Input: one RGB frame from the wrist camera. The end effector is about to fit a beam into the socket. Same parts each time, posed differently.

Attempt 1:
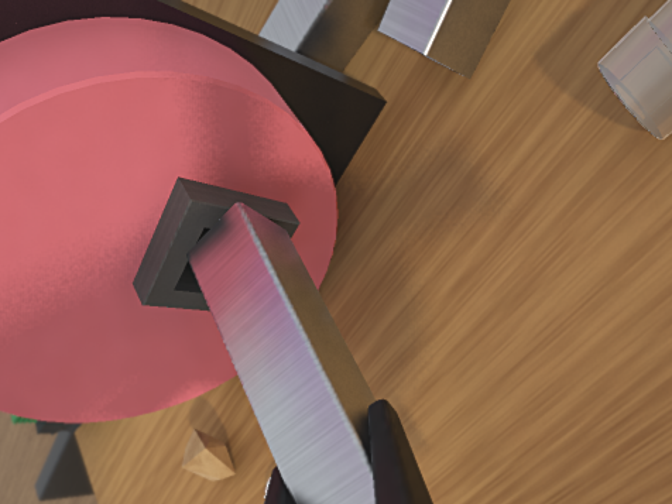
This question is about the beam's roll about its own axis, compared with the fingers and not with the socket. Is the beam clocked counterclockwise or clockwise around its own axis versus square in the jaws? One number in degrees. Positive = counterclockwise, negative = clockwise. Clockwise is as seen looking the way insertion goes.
8
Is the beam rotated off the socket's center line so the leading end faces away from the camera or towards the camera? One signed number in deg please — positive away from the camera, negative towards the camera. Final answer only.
-3
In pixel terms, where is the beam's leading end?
(237, 243)

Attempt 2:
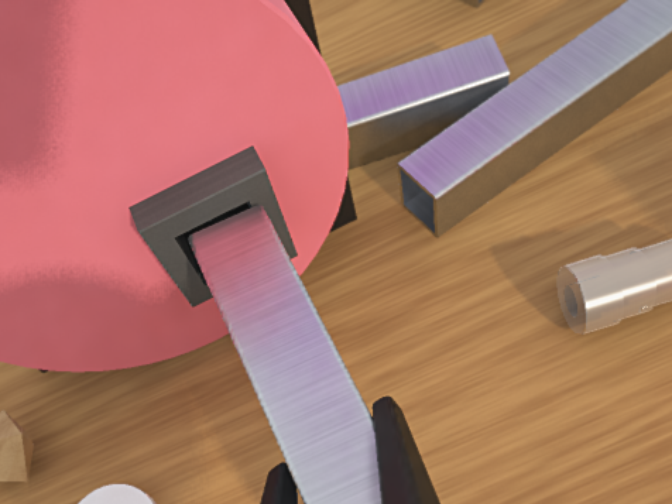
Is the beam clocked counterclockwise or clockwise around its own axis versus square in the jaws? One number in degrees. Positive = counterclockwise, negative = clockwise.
-22
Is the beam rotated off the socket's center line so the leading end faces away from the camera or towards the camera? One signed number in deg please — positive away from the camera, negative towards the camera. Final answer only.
-2
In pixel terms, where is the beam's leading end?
(234, 246)

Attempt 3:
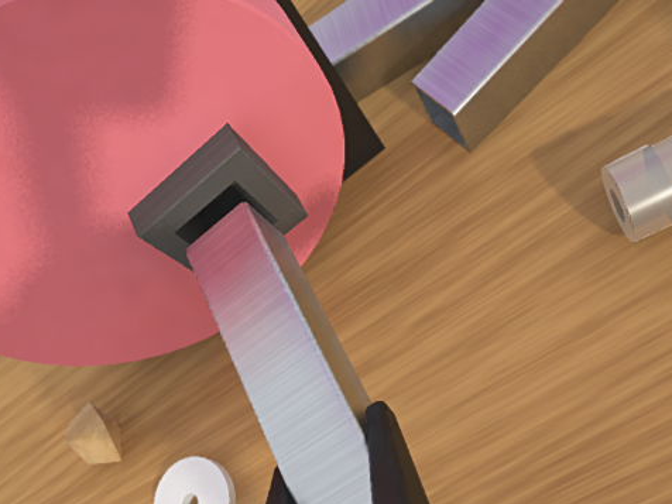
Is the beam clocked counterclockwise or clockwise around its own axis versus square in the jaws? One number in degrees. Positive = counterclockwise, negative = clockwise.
0
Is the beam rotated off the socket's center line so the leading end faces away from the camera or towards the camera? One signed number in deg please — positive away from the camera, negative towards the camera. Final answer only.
0
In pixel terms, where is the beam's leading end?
(236, 244)

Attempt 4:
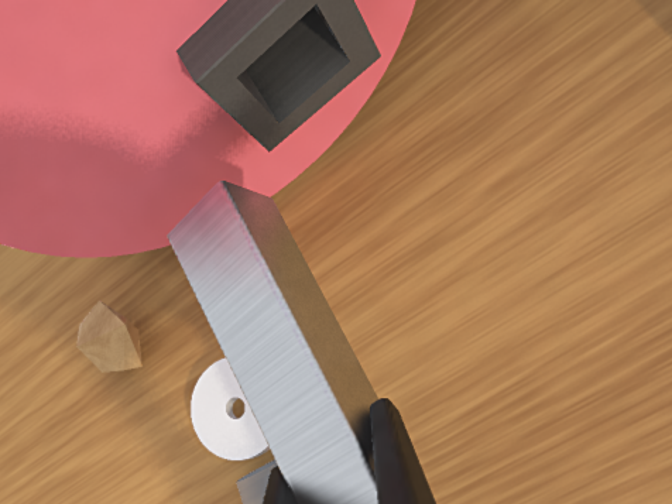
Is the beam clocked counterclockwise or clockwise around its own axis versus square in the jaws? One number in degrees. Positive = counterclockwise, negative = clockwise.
12
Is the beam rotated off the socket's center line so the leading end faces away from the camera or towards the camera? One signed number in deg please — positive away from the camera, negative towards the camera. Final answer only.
0
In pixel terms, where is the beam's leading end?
(221, 217)

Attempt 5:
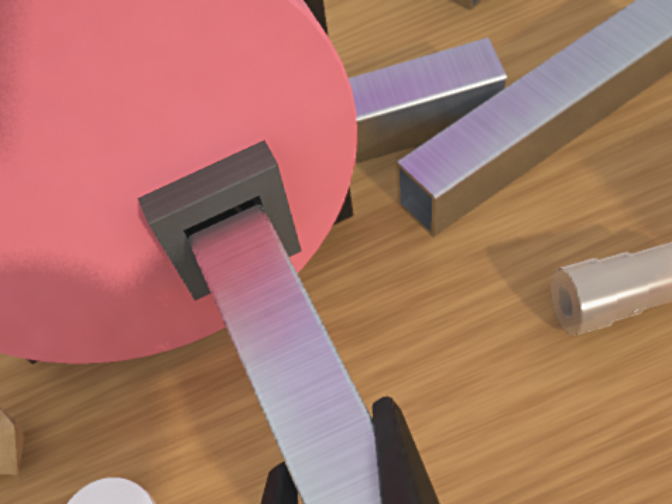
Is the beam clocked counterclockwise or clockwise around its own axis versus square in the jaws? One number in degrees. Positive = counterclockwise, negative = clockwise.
-21
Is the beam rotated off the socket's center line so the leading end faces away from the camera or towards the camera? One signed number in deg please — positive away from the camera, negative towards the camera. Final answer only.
0
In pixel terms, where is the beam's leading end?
(235, 245)

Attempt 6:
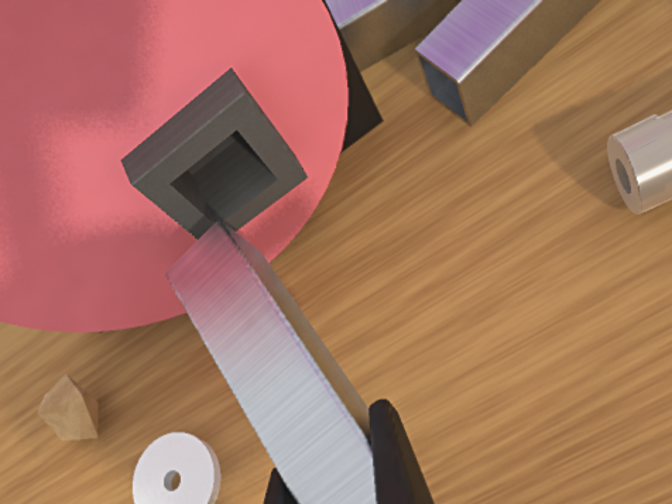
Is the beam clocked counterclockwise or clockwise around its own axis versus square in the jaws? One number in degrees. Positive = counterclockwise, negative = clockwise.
0
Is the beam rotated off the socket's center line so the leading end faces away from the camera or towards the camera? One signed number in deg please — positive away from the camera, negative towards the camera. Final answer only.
3
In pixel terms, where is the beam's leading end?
(215, 264)

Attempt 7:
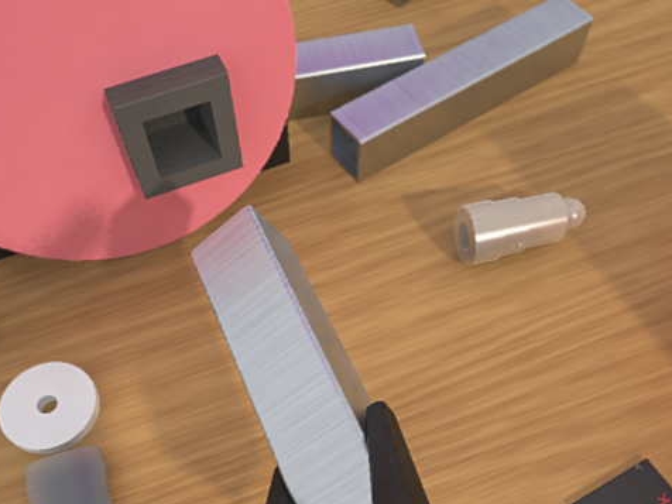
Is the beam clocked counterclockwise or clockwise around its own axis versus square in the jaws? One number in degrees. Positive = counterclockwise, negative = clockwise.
0
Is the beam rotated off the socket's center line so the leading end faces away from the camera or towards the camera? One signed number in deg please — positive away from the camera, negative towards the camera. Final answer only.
2
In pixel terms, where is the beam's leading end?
(241, 248)

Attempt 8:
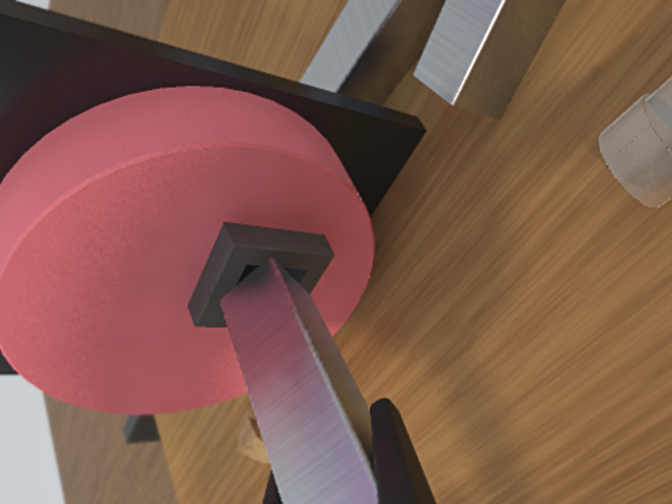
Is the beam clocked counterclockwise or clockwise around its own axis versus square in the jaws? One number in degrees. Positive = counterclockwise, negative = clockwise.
1
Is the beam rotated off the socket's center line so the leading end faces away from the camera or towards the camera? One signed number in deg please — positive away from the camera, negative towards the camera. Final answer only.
20
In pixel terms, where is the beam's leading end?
(266, 300)
